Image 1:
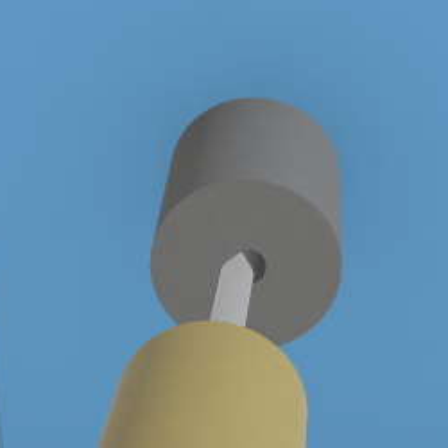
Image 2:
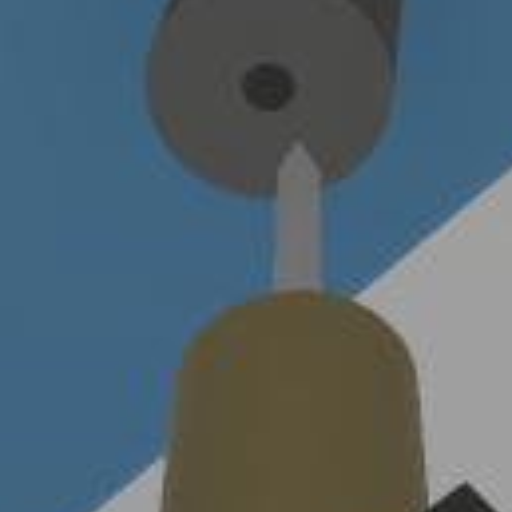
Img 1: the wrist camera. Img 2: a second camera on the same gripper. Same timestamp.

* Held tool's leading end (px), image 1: (240, 255)
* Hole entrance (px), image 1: (245, 266)
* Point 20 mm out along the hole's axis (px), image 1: (229, 435)
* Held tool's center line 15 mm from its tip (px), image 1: (221, 355)
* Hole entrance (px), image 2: (268, 87)
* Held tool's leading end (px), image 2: (298, 145)
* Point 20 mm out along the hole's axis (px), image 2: (222, 272)
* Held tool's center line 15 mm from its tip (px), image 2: (297, 306)
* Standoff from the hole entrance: 3.2 mm
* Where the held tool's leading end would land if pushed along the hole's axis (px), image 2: (303, 119)
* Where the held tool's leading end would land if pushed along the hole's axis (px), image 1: (243, 232)
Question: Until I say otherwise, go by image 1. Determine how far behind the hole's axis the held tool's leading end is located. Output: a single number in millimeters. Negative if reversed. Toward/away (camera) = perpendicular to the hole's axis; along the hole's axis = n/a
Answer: -2.6
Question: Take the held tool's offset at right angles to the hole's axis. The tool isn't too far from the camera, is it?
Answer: No, it isn't.
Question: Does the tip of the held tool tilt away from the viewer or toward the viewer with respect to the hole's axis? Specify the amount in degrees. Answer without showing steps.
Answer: 6° away
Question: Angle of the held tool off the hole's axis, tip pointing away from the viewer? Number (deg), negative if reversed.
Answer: 6
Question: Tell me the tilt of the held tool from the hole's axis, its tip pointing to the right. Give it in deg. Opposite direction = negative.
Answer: 2
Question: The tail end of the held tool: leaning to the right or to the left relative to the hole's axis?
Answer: Left
